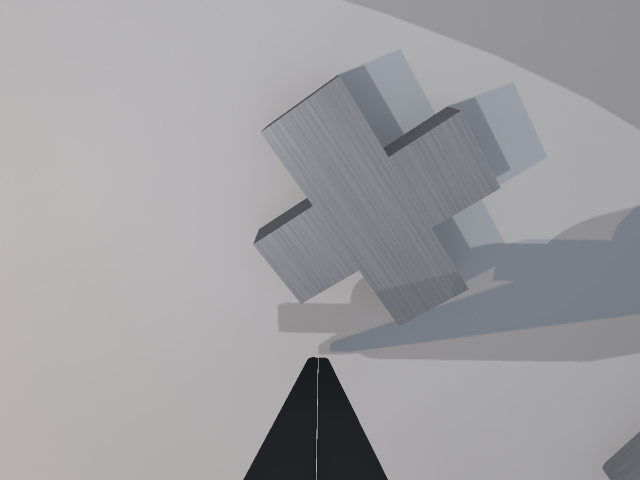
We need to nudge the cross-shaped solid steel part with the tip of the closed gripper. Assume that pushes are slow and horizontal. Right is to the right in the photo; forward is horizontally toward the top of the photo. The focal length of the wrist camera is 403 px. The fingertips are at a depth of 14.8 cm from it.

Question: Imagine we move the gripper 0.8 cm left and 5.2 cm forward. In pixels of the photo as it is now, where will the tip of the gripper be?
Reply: (292, 230)

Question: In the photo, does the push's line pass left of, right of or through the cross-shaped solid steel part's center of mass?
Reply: Left of it

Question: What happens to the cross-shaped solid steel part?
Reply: It slides, and turns clockwise by about 25° (seen from above).
